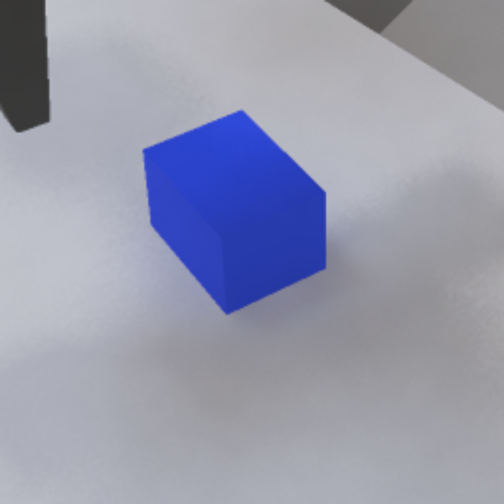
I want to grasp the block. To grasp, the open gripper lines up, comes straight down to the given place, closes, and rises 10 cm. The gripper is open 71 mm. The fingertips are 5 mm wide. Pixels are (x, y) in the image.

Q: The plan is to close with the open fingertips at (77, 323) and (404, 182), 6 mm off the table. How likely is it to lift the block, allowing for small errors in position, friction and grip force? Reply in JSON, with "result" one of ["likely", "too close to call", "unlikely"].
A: {"result": "likely"}
